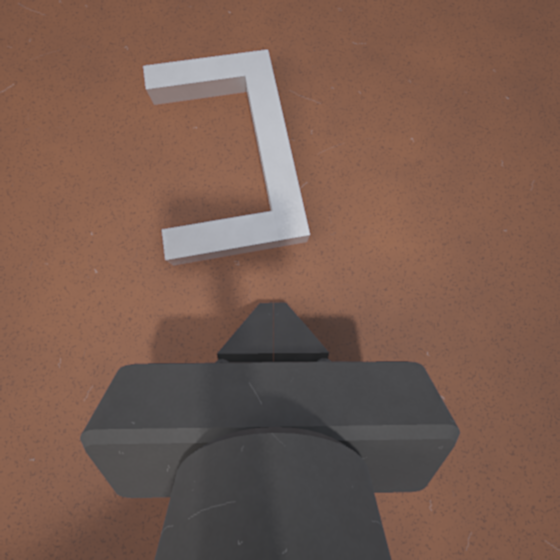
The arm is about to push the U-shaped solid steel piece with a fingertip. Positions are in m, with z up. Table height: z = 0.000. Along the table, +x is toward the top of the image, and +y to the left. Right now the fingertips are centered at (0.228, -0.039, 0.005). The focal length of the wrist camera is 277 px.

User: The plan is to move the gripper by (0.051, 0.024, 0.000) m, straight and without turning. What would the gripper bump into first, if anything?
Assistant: The U-shaped solid steel piece
